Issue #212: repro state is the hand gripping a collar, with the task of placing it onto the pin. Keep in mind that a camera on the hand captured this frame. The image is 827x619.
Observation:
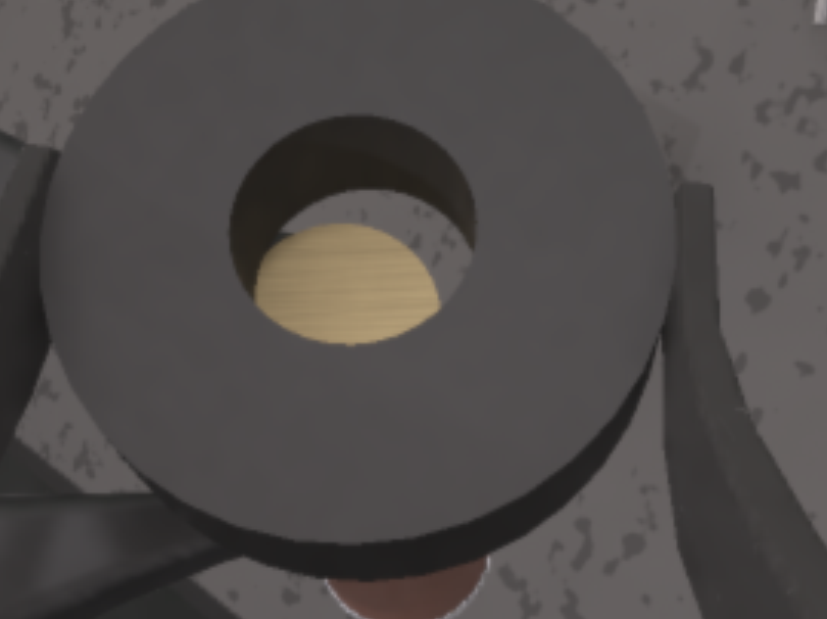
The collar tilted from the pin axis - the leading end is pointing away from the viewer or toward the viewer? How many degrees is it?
1° toward

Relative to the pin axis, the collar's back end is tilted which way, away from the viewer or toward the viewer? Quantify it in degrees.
1° away

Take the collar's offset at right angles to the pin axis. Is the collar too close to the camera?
No.

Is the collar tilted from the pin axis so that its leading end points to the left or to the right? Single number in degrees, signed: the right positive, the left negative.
0
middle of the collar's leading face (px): (367, 292)
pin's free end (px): (336, 319)
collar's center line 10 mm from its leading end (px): (357, 251)
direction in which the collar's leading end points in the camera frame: [0.10, 0.40, 0.91]
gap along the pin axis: 0 mm
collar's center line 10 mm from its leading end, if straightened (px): (357, 253)
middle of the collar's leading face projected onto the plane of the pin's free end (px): (367, 293)
